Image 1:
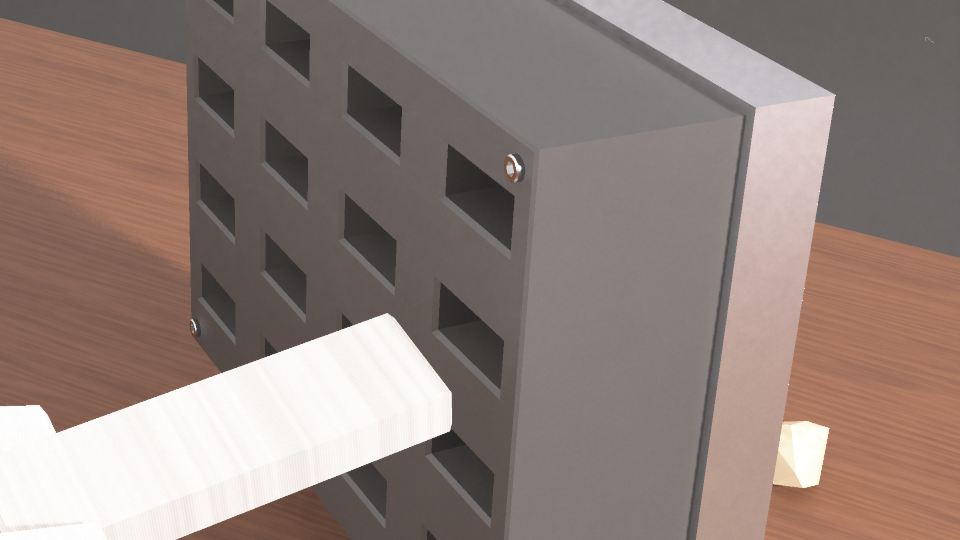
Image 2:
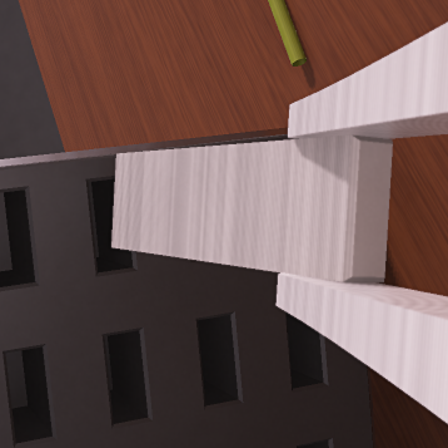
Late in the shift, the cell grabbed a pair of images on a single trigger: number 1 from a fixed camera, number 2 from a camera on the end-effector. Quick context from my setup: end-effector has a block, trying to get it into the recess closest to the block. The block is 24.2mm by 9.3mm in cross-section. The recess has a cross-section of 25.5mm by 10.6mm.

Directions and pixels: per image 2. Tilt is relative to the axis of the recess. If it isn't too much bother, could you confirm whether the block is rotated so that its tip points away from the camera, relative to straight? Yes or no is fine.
No

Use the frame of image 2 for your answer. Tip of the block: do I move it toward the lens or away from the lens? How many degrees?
Away from the lens, 9.5°

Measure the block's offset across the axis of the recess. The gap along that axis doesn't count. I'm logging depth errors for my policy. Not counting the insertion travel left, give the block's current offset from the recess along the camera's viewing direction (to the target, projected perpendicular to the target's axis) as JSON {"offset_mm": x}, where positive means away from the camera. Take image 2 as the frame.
{"offset_mm": -1.3}

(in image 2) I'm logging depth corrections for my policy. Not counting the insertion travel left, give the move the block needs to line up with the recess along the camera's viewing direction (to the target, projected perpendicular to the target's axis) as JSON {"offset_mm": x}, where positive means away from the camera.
{"offset_mm": 1.3}

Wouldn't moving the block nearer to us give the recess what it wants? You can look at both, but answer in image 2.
No

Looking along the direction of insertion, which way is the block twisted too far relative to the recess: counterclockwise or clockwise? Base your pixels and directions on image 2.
clockwise

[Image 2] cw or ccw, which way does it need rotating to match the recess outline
ccw

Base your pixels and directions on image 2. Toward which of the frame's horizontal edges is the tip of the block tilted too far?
Toward the bottom edge

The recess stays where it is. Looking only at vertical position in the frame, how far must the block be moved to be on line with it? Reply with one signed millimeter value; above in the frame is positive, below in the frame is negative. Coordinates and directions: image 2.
-6.9 mm

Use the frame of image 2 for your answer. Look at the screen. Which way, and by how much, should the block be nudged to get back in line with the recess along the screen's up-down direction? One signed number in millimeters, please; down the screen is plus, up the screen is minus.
+6.9 mm

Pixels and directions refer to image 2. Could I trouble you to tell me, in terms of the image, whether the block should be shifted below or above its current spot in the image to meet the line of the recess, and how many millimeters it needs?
Below, 6.9 mm
